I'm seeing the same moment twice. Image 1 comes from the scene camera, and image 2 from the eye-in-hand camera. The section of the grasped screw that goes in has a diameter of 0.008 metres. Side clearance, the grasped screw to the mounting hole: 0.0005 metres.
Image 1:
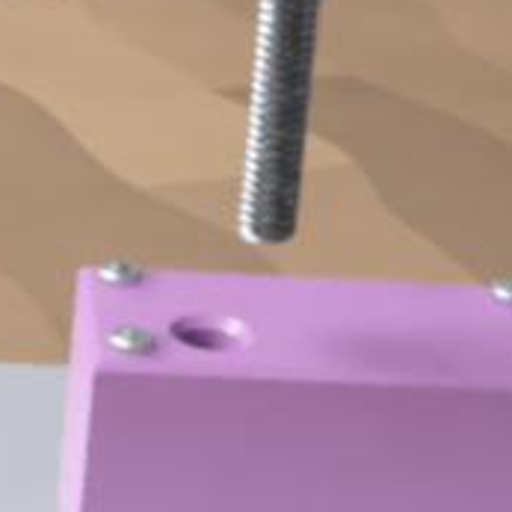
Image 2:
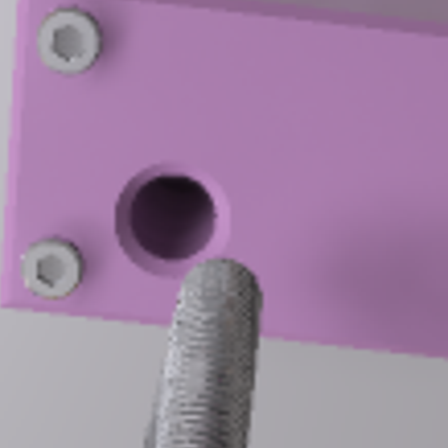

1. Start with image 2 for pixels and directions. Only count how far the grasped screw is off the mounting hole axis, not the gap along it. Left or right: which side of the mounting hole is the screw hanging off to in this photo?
right

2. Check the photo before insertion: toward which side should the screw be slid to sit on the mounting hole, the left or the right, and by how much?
The left, 5.2 mm

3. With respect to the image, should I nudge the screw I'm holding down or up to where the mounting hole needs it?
up

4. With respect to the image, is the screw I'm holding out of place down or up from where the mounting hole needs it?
down

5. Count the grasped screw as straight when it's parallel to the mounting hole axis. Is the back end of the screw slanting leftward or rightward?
It slants leftward.

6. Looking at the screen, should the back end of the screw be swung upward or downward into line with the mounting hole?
upward
